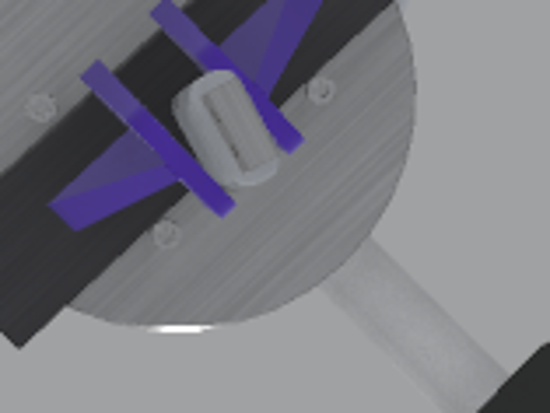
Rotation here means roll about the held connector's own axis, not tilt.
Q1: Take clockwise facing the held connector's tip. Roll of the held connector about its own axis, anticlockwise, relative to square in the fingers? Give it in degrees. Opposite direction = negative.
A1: -15
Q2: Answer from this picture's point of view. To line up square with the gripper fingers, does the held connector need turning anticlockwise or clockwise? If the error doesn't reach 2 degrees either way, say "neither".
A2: Anticlockwise
